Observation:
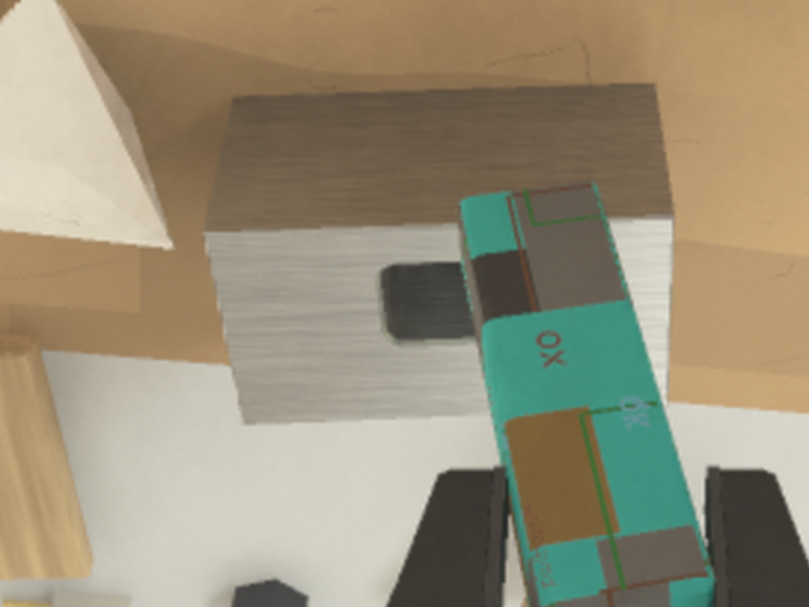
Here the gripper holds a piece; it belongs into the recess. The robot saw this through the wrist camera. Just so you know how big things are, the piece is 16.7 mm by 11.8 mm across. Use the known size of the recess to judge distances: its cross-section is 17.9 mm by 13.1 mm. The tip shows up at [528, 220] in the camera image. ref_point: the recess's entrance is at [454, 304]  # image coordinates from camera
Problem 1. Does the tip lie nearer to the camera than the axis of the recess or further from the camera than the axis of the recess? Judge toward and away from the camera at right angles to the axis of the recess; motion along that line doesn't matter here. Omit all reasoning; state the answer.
Nearer

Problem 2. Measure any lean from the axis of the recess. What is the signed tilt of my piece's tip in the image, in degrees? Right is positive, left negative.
-8°

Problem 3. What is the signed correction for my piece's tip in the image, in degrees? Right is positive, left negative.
8°

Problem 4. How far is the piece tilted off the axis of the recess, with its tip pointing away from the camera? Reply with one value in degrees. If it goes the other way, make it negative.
-4

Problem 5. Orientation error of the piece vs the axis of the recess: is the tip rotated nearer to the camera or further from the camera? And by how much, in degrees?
Nearer, 4°

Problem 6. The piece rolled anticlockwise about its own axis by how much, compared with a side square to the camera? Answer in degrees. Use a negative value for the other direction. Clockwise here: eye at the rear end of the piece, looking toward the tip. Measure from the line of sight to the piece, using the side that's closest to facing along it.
-9
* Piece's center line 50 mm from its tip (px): [614, 574]
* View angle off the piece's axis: 44°
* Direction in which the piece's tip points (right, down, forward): [-0.20, -0.66, 0.72]
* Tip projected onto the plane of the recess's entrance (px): [527, 205]
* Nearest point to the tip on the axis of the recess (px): [454, 319]
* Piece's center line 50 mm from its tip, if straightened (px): [538, 560]
